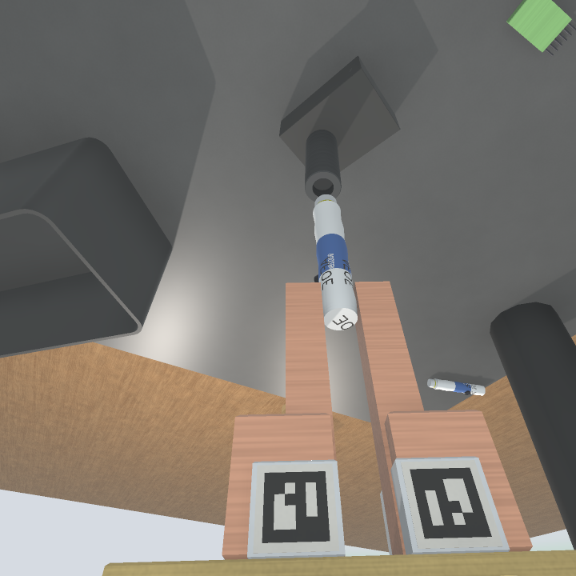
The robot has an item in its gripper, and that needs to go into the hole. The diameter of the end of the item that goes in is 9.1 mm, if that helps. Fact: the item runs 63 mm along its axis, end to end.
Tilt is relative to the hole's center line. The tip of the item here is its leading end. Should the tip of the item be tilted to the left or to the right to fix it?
The tip should be tilted to the right.
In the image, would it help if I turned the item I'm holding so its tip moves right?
Yes
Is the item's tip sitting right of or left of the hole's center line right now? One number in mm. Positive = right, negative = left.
1
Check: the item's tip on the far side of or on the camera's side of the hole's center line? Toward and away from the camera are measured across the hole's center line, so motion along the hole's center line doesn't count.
camera's side
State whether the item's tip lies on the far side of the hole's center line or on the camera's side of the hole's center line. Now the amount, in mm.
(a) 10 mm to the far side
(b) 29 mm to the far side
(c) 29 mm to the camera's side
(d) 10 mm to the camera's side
d
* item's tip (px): [325, 203]
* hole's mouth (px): [323, 188]
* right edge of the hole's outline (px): [333, 187]
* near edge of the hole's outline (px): [322, 178]
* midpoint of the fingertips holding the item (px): [336, 291]
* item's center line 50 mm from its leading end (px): [336, 289]
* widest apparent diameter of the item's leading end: 21 px
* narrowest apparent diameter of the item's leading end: 18 px
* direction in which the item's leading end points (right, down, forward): [-0.02, -0.72, 0.70]
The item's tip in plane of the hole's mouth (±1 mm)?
no
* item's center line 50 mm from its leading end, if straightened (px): [329, 289]
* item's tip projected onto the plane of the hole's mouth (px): [324, 168]
